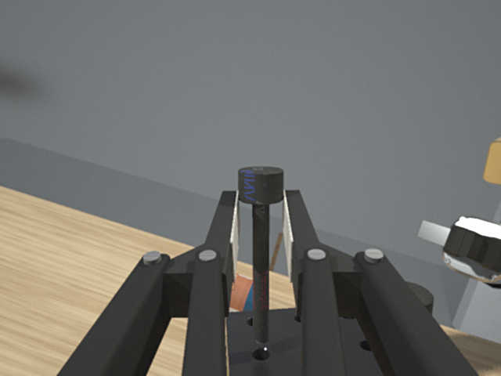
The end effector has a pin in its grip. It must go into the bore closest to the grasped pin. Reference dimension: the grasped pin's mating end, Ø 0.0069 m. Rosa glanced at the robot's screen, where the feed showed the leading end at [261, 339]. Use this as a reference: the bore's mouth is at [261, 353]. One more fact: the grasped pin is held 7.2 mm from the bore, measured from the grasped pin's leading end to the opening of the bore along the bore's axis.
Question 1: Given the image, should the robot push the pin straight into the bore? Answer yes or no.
Yes. It's lined up and straight, so slide it straight in.
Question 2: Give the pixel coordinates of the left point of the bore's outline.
[252, 353]
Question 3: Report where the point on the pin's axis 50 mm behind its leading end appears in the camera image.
[260, 227]
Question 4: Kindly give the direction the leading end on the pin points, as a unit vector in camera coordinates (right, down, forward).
[0.01, 0.98, 0.20]
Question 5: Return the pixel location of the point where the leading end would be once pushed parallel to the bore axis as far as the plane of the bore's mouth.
[261, 353]
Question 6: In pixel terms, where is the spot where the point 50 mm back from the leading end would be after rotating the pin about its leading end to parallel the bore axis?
[260, 227]
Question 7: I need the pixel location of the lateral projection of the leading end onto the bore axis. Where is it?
[260, 339]
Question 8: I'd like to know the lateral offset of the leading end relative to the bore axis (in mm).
0 mm
